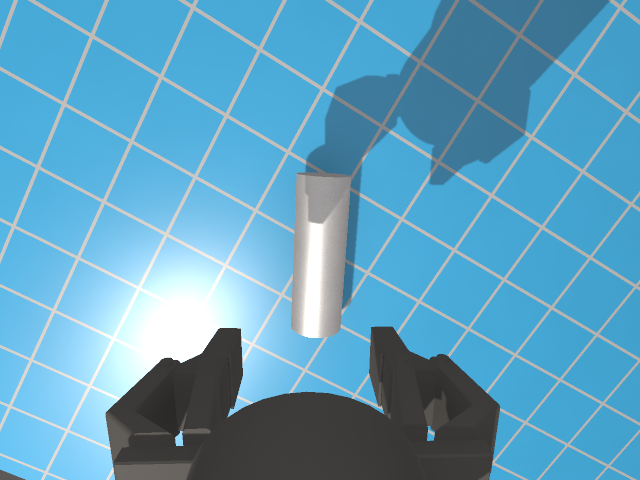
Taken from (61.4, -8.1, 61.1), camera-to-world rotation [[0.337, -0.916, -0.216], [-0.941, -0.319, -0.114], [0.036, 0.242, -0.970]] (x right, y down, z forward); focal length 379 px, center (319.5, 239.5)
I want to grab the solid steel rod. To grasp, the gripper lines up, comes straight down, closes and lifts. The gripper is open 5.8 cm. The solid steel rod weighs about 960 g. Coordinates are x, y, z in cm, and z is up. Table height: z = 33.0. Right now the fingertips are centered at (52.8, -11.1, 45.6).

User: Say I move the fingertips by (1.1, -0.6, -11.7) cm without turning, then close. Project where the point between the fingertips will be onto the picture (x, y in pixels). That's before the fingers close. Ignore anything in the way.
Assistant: (319, 258)

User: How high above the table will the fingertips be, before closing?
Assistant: 0.9 cm

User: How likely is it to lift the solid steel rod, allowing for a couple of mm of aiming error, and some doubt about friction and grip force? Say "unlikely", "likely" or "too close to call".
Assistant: likely
